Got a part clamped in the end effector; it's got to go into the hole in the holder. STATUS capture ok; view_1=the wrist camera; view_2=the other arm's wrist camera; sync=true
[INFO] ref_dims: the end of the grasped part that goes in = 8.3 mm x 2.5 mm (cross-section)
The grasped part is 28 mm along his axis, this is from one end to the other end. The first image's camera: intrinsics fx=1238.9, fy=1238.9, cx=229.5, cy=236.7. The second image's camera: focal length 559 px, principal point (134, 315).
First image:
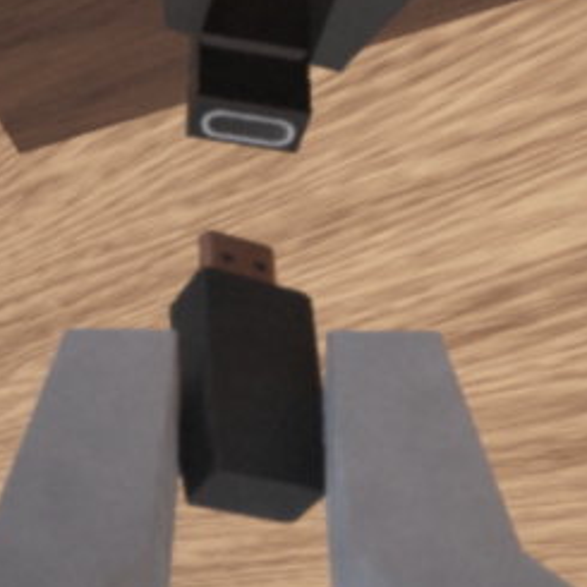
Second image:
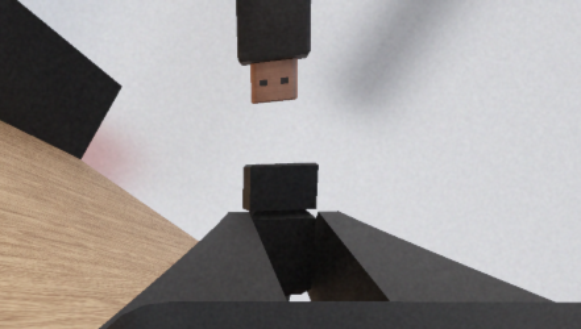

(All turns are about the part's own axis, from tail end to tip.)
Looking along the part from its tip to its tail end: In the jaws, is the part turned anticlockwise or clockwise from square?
anticlockwise
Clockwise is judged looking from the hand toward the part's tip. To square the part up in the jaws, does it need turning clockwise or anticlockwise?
anticlockwise
